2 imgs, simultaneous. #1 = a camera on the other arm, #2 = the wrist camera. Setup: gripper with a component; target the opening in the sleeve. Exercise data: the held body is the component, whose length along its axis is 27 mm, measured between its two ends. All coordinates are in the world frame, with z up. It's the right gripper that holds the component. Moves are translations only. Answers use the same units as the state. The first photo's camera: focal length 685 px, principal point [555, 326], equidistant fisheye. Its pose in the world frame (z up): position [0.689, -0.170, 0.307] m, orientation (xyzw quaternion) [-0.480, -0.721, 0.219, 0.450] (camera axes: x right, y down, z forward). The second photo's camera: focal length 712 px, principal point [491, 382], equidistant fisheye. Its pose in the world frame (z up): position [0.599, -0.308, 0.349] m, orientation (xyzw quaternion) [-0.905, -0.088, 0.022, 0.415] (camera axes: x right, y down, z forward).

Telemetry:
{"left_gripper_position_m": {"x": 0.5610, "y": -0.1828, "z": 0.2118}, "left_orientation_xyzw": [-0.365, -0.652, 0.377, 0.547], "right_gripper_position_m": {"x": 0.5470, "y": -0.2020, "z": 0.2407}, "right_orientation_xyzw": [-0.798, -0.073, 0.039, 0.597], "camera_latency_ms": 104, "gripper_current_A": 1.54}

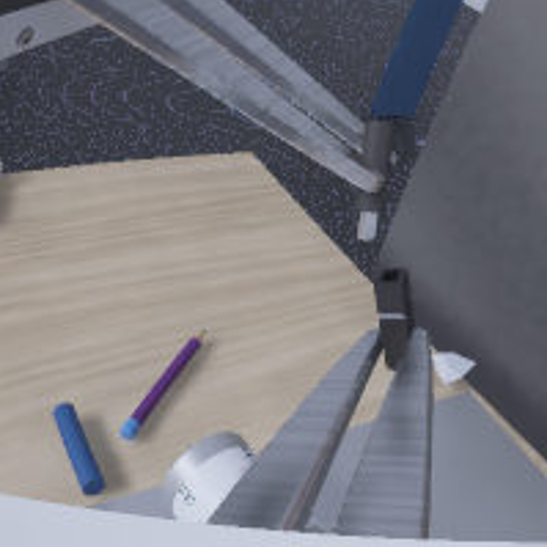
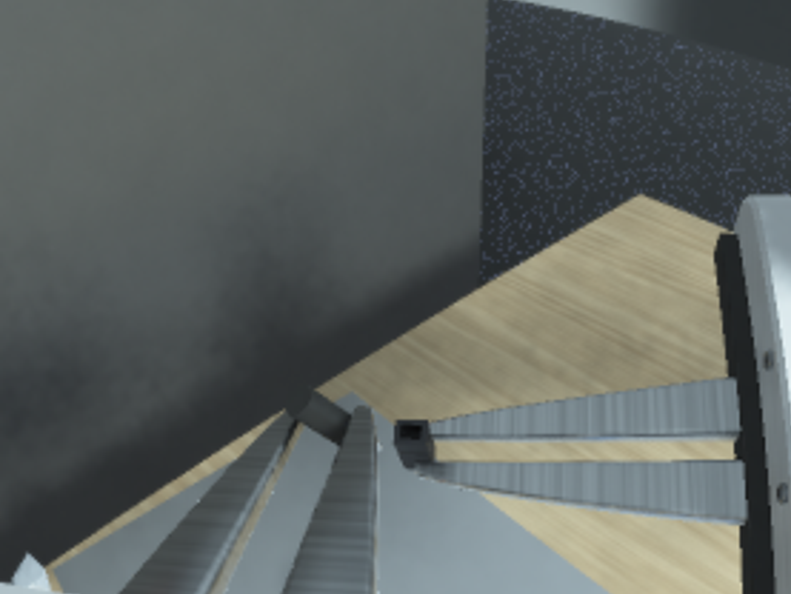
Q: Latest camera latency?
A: 104 ms

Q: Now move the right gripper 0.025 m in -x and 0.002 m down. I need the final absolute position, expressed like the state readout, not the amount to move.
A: {"x": 0.5220, "y": -0.2020, "z": 0.2387}
